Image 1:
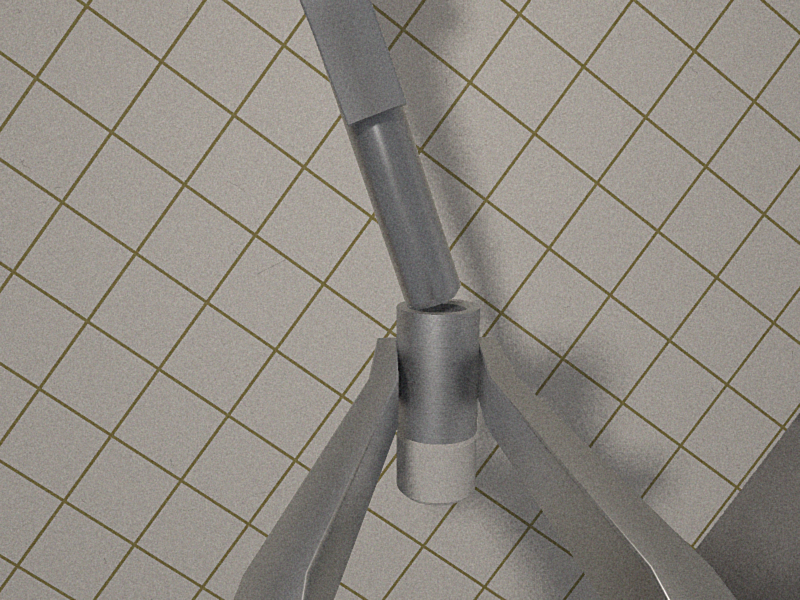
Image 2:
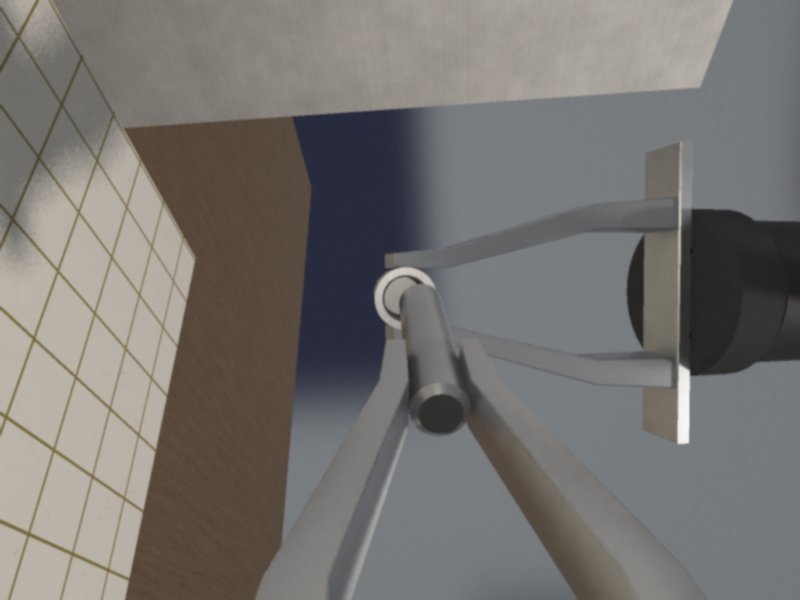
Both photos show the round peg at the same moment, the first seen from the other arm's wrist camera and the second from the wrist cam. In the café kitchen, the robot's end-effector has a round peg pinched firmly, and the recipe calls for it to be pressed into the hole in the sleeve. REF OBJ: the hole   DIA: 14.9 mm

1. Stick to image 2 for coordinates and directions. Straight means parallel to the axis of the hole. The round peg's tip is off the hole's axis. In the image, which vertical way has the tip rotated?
Up

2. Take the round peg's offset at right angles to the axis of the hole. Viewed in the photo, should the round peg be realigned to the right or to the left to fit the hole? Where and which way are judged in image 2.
Left

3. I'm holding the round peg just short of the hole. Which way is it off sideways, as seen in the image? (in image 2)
Right.

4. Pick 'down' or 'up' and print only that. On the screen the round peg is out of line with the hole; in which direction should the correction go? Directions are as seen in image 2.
up

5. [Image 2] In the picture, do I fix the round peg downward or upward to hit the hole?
Fix it upward in the picture.
